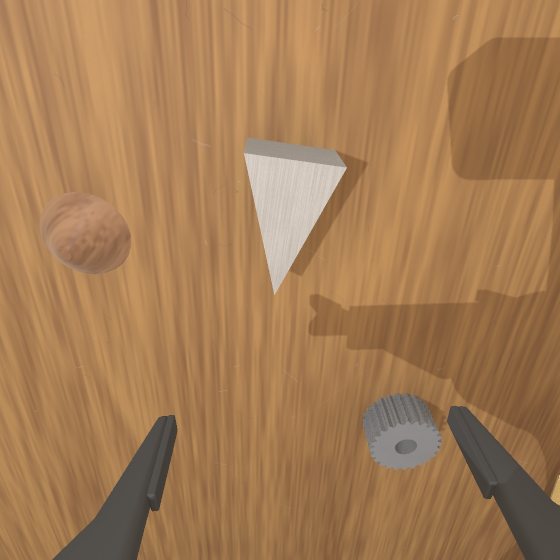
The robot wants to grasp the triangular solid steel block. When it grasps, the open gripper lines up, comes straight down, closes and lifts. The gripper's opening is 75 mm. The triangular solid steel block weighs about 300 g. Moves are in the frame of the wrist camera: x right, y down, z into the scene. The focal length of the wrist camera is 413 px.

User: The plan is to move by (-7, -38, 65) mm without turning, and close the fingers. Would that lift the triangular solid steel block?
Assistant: No
